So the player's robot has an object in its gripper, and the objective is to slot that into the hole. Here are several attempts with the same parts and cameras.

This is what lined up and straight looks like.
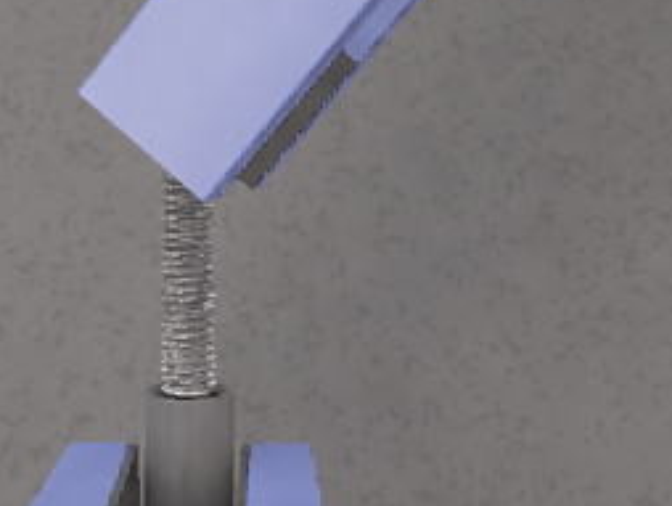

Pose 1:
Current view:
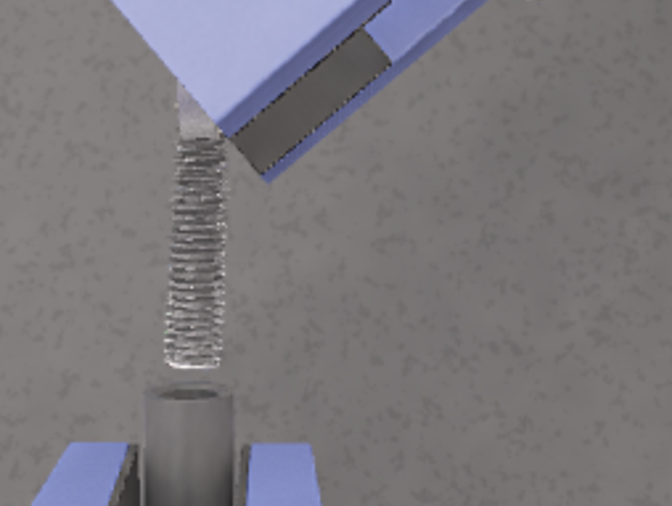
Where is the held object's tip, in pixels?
(192, 363)

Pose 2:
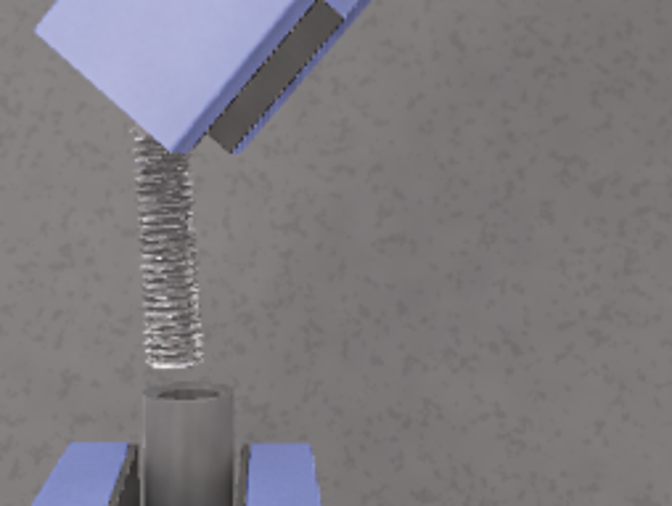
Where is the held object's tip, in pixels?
(174, 362)

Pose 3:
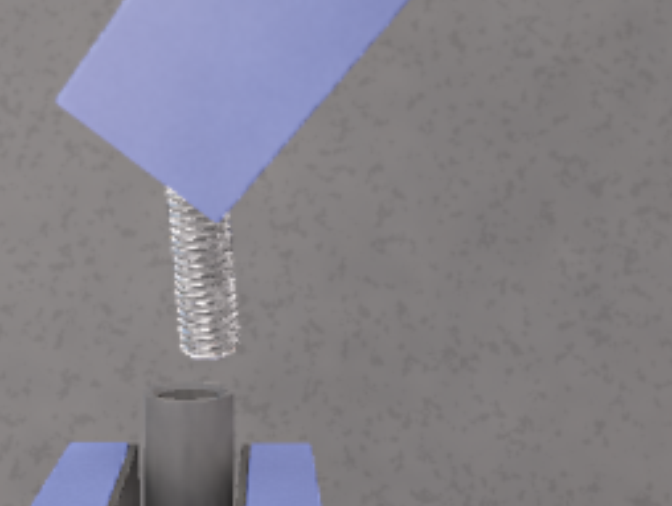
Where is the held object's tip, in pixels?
(210, 346)

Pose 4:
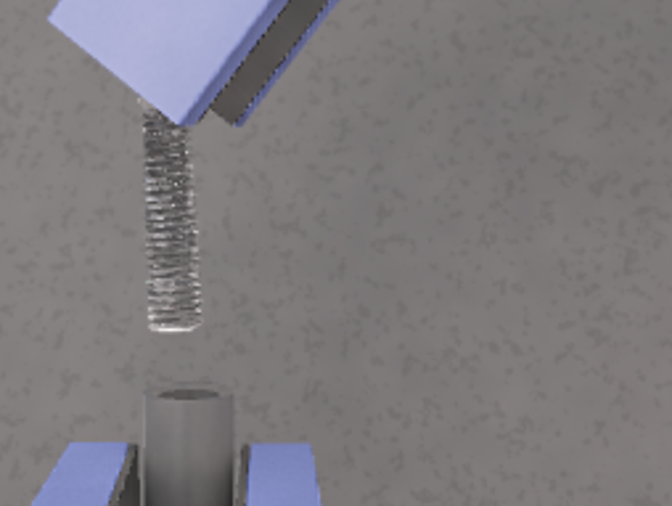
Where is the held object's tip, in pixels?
(176, 327)

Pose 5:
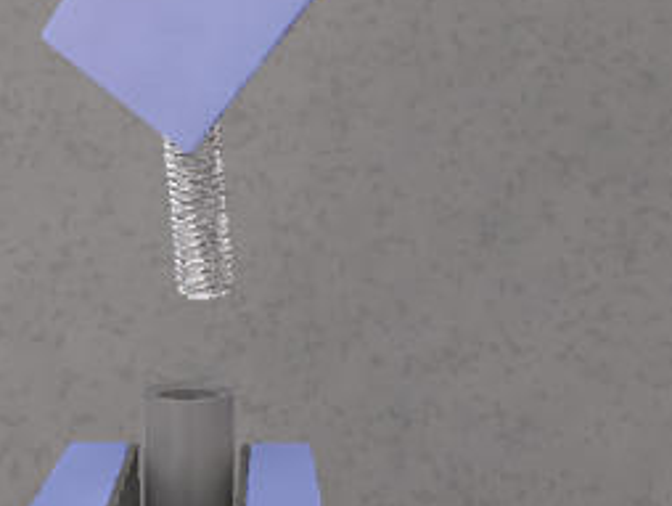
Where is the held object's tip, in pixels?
(205, 287)

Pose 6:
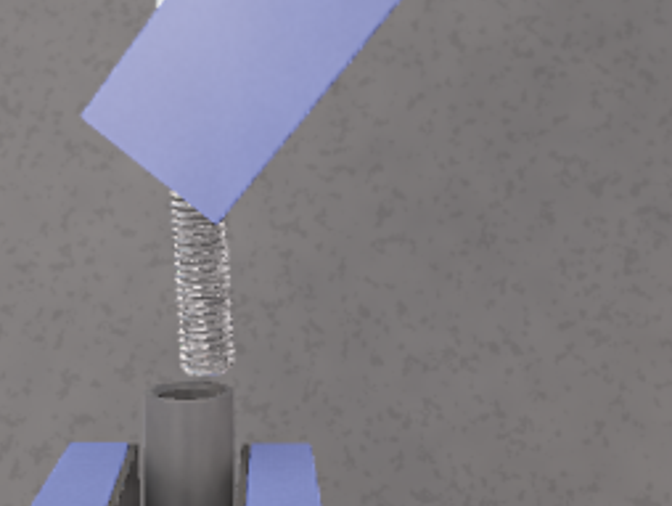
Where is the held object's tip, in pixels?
(207, 366)

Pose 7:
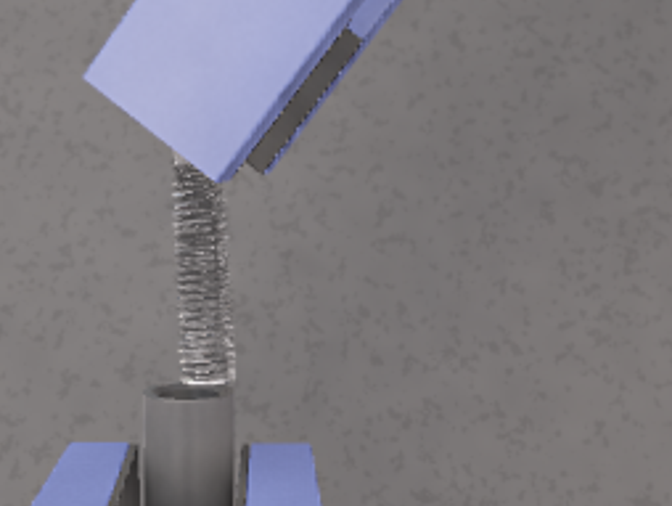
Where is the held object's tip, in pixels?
(208, 379)
